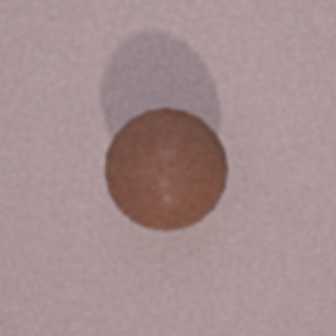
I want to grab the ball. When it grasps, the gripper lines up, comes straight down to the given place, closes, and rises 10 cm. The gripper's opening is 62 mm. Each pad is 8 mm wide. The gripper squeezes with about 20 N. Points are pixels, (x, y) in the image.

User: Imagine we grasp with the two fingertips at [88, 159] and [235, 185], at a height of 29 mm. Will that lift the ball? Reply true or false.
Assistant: true
